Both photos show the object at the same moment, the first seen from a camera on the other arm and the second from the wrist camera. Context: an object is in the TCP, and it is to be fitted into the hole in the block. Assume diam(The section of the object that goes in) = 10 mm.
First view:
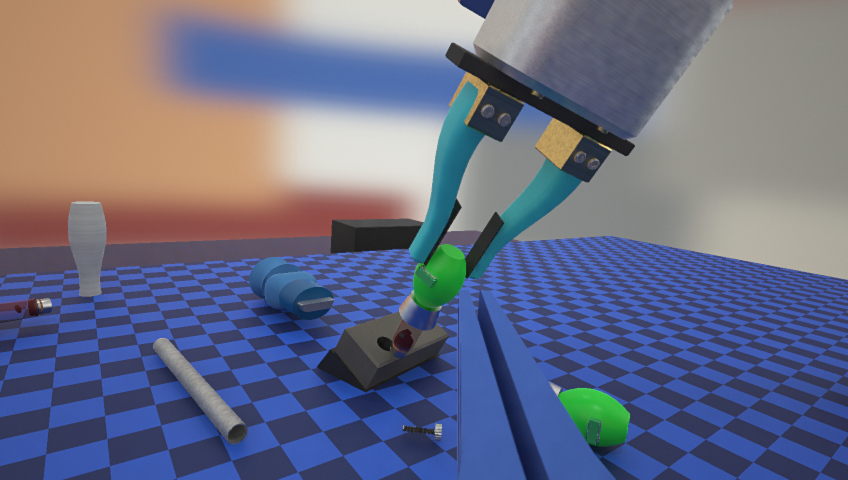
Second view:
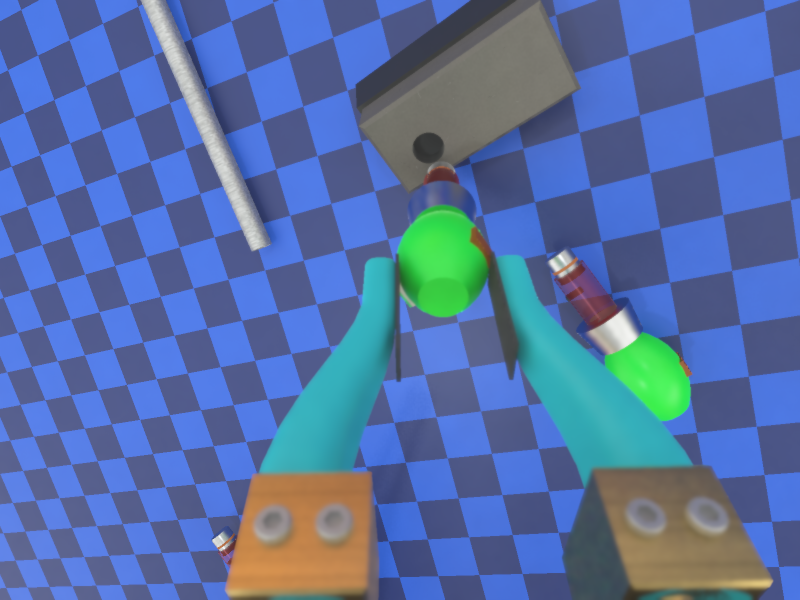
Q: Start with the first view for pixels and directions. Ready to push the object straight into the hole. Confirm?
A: No. Move the object 8 mm left and 5 mm away from the camera. Then push it straight in.
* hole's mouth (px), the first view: (385, 343)
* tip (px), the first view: (397, 351)
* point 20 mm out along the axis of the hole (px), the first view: (400, 318)
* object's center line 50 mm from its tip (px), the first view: (435, 283)
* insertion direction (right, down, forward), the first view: [-0.43, 0.80, 0.42]
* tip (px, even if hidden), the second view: (441, 174)
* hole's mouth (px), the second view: (428, 148)
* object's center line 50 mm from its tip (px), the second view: (442, 252)
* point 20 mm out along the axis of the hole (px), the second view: (429, 173)
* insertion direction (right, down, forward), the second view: [0.02, -0.62, 0.78]
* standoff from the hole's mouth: 3 mm
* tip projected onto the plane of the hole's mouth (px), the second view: (440, 170)
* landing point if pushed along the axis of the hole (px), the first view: (395, 355)
